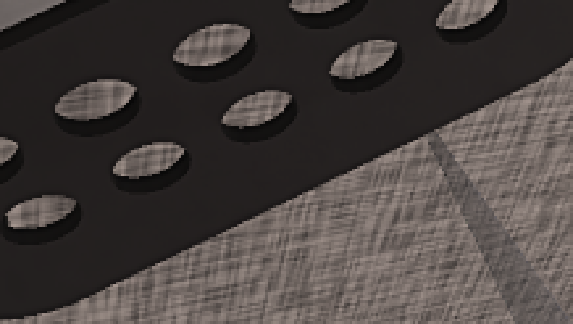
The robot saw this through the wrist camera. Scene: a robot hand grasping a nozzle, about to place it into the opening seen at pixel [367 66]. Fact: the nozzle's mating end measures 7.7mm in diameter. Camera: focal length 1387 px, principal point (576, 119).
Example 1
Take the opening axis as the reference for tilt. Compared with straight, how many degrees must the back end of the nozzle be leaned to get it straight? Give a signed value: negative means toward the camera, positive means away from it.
-5.7°
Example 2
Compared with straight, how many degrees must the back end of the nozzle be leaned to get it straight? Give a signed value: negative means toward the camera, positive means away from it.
-5.7°
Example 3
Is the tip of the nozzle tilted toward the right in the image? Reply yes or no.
no
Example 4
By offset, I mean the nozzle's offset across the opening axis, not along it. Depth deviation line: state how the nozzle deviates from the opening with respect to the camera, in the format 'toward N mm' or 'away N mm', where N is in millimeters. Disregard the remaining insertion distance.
away 7 mm
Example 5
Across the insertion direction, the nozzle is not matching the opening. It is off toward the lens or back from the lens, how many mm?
Back from the lens, 7 mm.
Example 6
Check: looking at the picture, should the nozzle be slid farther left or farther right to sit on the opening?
Farther left
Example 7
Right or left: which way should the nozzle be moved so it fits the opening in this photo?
left
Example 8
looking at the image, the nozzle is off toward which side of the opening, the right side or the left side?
the right side
